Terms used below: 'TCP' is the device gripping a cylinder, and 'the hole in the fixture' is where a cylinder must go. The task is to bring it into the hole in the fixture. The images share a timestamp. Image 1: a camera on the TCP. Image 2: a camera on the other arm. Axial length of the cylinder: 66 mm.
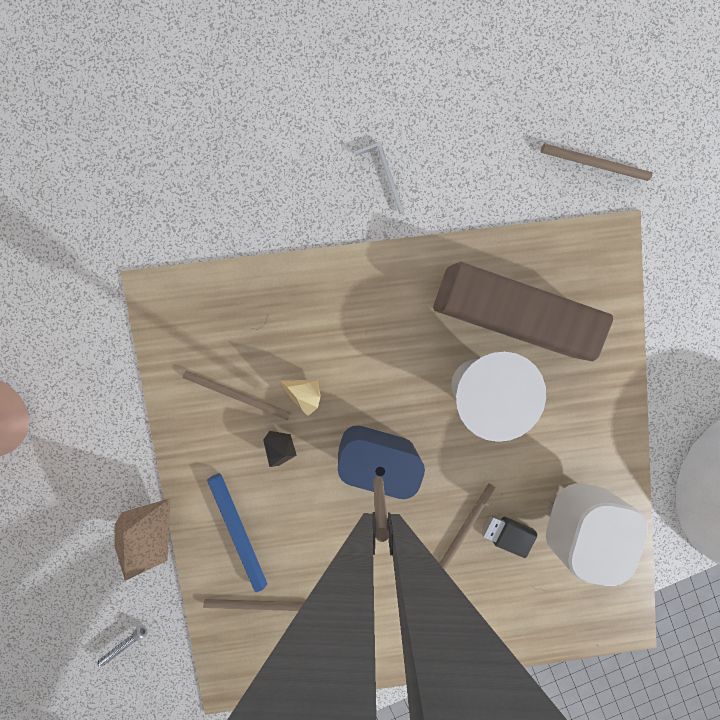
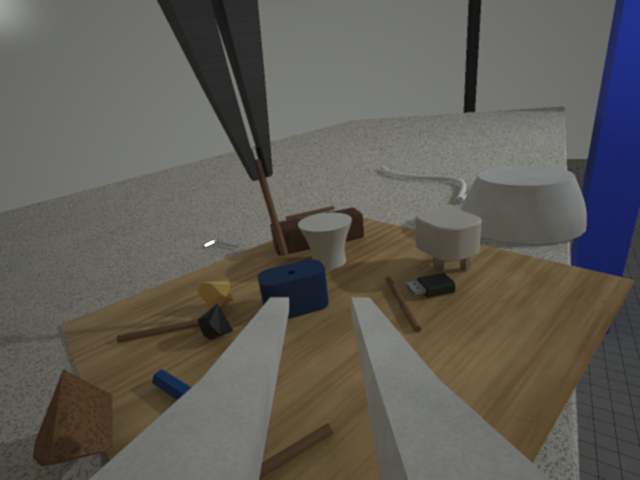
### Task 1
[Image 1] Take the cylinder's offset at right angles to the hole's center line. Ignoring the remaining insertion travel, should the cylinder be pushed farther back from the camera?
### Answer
Yes.
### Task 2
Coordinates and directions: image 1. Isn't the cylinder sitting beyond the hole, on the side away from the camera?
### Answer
No
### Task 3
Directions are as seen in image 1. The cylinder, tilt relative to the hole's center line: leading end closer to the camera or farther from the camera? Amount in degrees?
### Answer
Farther, 8 degrees
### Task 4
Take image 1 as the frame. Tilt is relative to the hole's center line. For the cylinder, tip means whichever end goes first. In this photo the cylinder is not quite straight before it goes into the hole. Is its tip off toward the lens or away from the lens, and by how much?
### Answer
Away from the lens, 8°
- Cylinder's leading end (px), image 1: (378, 480)
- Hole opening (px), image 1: (380, 471)
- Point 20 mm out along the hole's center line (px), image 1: (383, 487)
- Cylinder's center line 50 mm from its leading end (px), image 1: (380, 517)
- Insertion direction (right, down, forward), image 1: [-0.04, -0.11, 0.99]
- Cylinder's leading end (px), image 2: (284, 254)
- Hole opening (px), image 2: (291, 272)
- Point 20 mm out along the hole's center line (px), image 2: (287, 246)
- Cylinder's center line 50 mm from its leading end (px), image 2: (263, 184)
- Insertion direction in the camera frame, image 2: [0.11, 0.92, 0.38]
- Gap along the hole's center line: 15 mm
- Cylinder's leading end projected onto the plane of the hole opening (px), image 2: (287, 273)
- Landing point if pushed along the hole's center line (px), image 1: (376, 469)
